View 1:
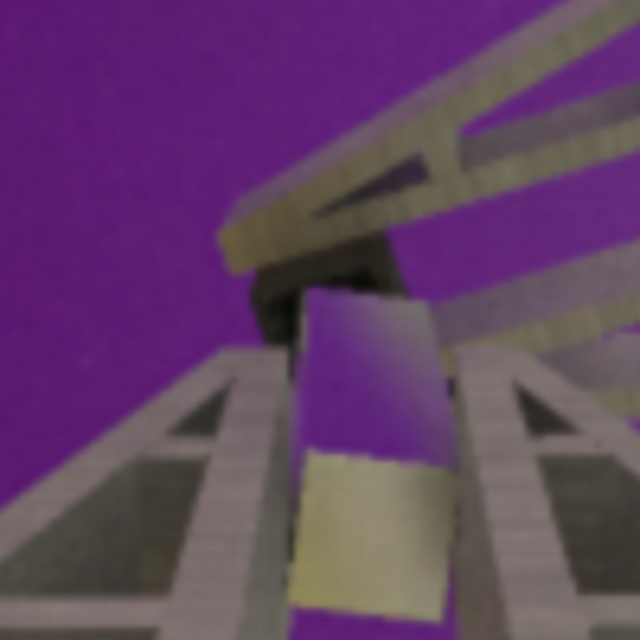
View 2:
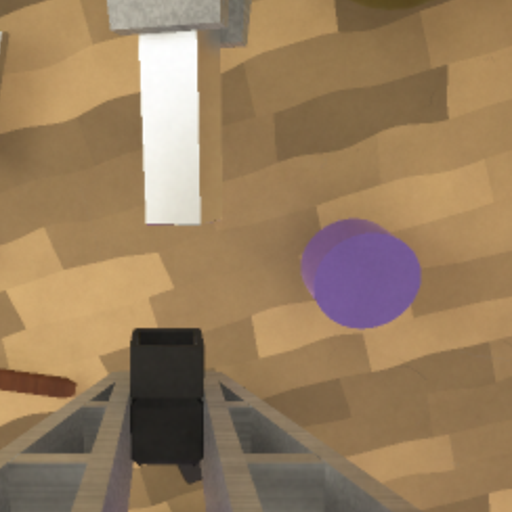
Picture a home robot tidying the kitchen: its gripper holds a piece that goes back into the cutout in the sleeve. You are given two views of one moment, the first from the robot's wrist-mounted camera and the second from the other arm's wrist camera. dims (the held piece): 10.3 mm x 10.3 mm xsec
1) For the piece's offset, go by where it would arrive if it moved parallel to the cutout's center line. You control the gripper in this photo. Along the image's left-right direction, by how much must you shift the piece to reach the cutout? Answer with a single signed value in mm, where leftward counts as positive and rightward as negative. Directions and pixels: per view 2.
+3 mm
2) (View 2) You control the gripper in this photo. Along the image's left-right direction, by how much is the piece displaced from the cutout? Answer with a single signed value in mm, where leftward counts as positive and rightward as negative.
-3 mm
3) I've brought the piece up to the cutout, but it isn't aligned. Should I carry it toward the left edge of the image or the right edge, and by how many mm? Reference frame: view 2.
The left edge, 3 mm
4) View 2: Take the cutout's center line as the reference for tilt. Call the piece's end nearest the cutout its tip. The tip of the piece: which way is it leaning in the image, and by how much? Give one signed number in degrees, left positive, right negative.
-2°
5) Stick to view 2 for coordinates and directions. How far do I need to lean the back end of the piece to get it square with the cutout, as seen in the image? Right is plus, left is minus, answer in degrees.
2°
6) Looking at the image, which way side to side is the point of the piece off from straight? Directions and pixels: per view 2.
Right
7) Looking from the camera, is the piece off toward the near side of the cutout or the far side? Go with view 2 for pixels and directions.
Near side
